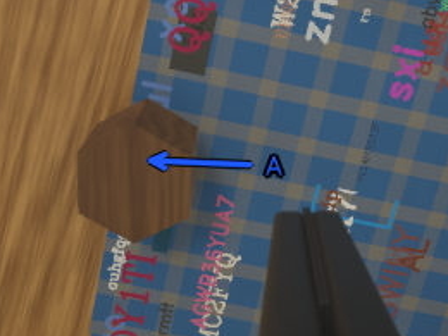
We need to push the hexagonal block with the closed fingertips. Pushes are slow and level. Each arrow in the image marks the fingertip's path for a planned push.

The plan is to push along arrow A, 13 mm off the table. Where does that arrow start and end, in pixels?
From (249, 164) to (151, 160)

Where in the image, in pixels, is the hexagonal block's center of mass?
(141, 168)

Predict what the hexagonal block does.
It slides along with almost no turn.
